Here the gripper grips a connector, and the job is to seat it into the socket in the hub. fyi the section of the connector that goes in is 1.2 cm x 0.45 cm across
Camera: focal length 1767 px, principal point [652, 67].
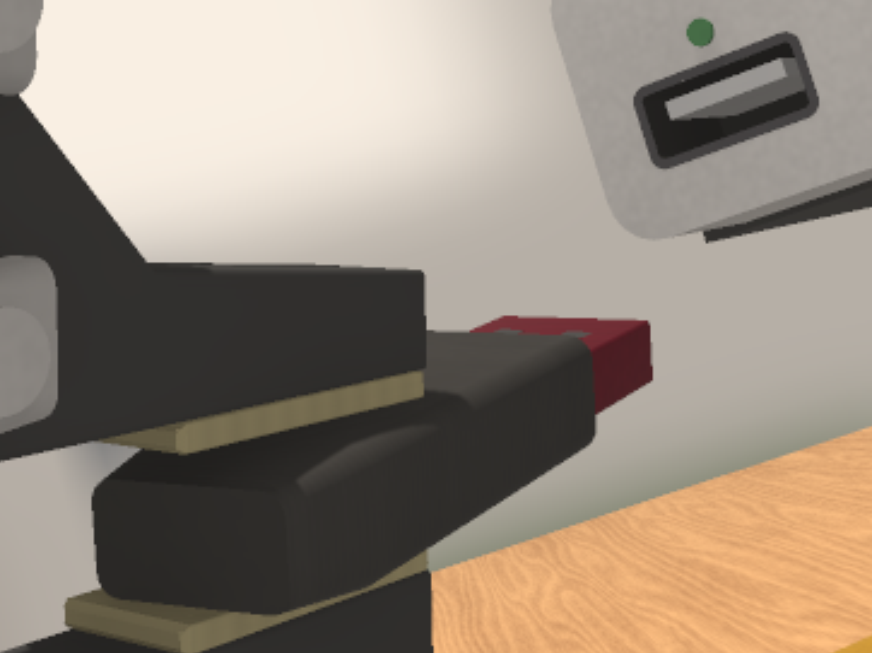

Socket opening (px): [724, 101]
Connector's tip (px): [576, 347]
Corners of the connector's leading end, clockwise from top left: [501, 315], [651, 319], [654, 381], [505, 375]
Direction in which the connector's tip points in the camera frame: [0.38, -0.07, 0.92]
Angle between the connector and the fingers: 12 degrees
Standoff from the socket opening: 2 mm
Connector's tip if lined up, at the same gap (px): [714, 102]
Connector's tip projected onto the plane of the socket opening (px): [587, 344]
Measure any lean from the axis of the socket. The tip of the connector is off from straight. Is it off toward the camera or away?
away
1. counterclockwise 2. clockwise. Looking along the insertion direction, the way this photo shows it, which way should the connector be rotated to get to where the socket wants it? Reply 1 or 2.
1
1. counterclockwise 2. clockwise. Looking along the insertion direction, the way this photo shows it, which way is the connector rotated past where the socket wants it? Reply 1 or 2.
2
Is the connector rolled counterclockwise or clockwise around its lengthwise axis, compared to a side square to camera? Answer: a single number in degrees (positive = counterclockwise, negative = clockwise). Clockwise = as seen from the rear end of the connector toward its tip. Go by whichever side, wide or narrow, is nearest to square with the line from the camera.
-26
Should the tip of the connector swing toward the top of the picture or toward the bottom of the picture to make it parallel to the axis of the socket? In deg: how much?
Down, 5 degrees
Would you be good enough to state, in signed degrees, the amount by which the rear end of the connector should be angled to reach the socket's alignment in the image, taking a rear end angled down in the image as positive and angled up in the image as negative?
-5°
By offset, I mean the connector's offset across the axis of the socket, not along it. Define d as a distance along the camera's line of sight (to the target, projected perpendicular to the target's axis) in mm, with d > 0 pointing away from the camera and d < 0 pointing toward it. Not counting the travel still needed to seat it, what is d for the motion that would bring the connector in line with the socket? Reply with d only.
-14
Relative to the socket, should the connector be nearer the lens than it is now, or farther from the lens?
Nearer
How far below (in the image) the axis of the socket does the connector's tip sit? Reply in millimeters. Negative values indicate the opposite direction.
+15
